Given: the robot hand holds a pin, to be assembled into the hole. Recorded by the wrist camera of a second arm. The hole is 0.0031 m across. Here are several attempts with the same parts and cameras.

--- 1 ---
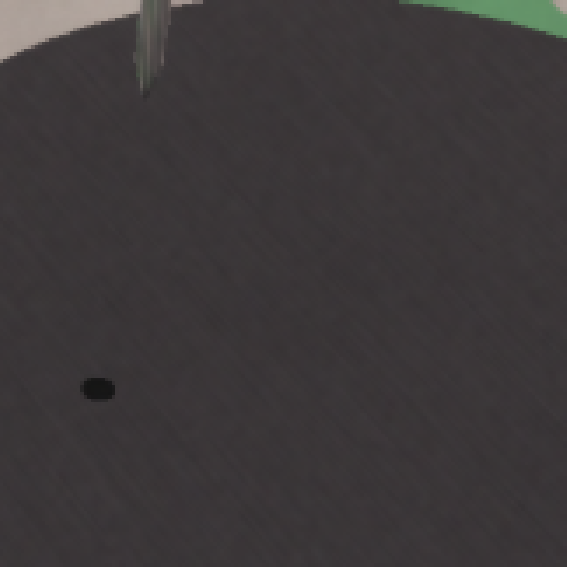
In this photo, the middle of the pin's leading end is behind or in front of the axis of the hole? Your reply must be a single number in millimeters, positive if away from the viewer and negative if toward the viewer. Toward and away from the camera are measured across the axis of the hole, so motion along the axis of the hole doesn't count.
+1.7
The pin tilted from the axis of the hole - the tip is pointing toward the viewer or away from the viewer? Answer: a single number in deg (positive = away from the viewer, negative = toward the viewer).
0
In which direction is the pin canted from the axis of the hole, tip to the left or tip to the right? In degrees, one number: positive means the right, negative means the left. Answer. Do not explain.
0
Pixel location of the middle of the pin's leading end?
(145, 97)

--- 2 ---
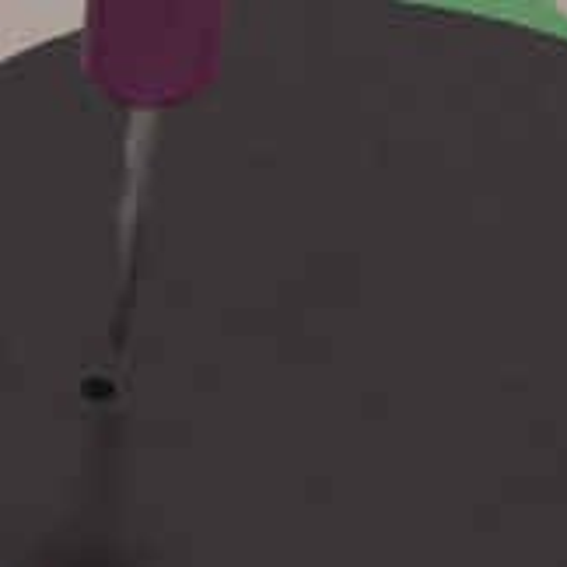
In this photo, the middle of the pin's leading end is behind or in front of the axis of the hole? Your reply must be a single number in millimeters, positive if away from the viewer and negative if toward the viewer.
+1.4
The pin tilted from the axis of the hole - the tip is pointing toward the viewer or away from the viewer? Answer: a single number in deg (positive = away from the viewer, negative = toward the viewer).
-6
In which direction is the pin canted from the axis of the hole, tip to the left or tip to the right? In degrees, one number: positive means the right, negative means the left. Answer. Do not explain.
0
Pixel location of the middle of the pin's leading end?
(116, 354)

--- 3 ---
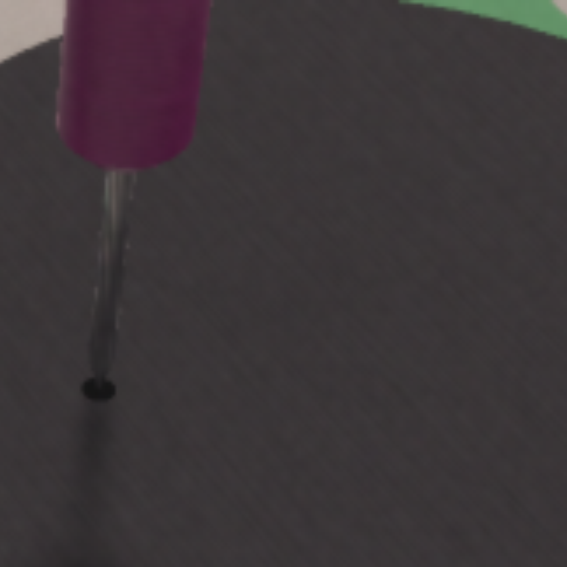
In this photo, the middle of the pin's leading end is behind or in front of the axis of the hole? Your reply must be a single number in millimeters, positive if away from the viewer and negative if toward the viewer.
0.0
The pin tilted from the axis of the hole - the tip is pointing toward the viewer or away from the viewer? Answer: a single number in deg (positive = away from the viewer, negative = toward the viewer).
0
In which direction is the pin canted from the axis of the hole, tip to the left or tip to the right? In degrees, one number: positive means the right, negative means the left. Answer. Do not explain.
0
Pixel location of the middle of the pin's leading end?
(98, 388)

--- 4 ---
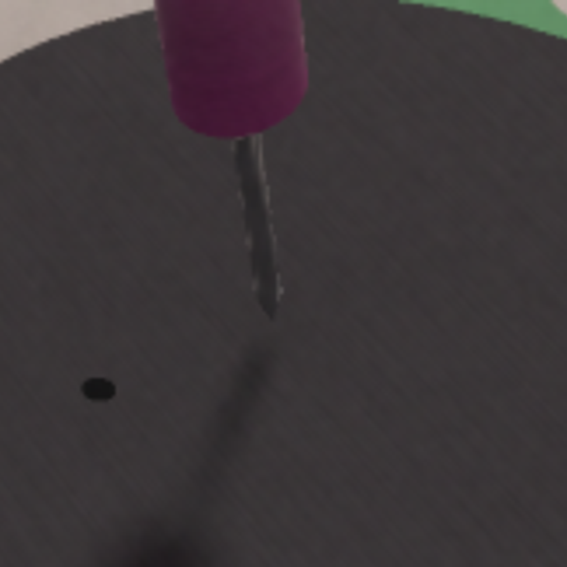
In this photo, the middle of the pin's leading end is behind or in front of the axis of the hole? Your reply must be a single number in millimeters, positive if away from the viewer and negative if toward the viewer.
+10.6
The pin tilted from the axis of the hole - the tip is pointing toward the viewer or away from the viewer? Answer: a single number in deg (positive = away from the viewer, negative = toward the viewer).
+9
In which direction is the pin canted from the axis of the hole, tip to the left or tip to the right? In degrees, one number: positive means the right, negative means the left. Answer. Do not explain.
+13
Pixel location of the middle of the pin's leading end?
(272, 319)

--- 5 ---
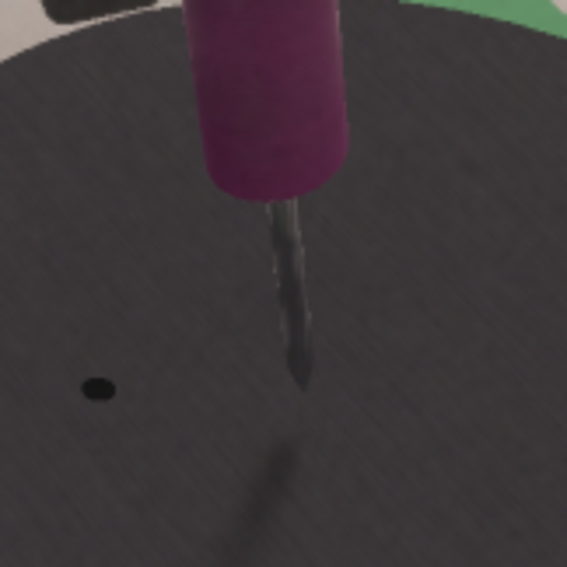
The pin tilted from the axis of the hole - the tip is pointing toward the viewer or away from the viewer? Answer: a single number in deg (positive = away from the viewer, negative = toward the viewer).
+8
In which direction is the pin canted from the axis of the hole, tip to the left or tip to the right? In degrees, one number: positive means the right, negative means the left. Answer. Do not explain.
+12
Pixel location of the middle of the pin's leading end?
(303, 390)

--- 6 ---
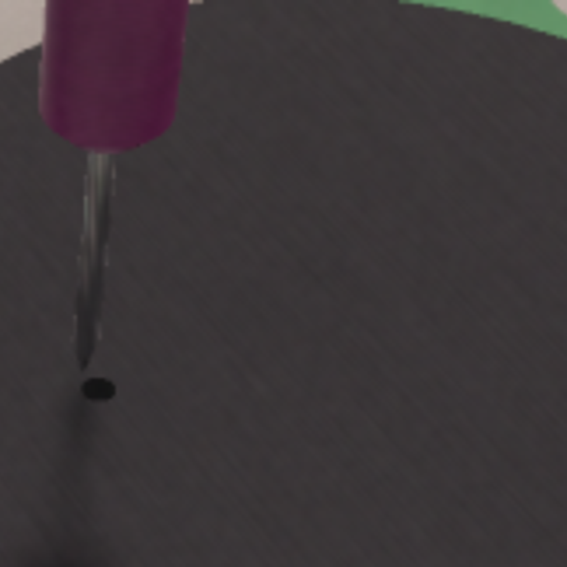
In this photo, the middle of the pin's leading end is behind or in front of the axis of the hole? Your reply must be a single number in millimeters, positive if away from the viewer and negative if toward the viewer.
+1.7
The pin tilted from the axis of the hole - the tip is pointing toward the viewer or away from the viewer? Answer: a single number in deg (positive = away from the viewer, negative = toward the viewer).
0
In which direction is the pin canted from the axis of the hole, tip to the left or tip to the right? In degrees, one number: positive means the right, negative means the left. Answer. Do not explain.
0
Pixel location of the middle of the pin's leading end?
(82, 370)

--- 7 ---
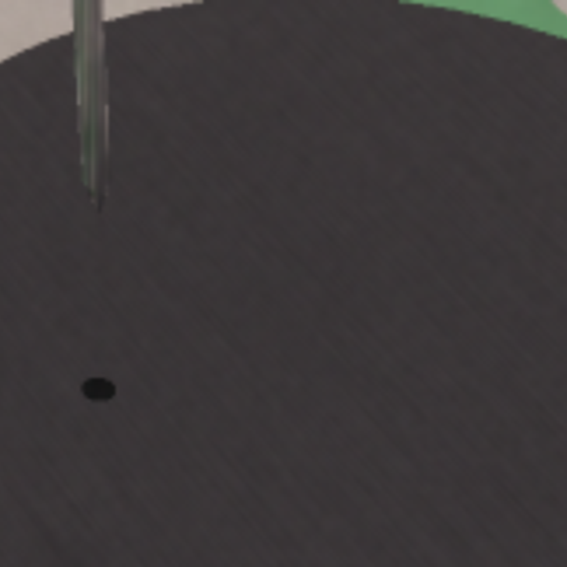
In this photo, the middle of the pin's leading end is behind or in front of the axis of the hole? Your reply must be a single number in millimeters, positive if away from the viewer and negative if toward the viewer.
-0.5
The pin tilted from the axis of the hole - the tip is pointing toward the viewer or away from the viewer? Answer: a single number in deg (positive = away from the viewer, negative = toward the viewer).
+3
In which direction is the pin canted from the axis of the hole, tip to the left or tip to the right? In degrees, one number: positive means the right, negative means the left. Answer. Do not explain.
+7
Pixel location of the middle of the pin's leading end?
(98, 211)
